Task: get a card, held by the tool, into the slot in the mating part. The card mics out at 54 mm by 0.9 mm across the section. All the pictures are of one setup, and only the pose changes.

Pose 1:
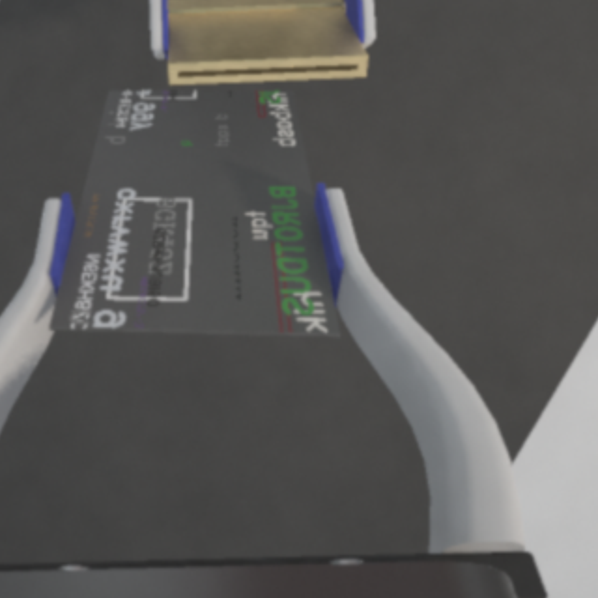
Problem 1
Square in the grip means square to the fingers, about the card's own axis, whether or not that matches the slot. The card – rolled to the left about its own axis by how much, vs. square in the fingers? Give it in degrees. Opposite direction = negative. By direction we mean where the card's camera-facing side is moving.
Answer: -1
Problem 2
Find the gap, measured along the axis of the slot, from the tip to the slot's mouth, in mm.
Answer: 10

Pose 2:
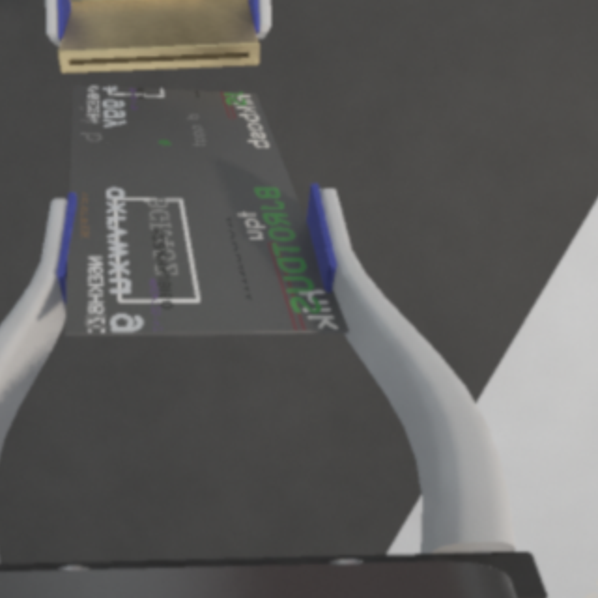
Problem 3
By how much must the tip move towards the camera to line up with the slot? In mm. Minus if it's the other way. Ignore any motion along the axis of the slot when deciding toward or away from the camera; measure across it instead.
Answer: 4
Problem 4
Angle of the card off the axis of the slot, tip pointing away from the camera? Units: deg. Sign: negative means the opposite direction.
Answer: 0
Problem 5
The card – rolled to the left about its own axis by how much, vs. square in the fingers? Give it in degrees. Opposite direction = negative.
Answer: -9
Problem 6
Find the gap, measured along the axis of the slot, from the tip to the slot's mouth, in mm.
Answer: 12
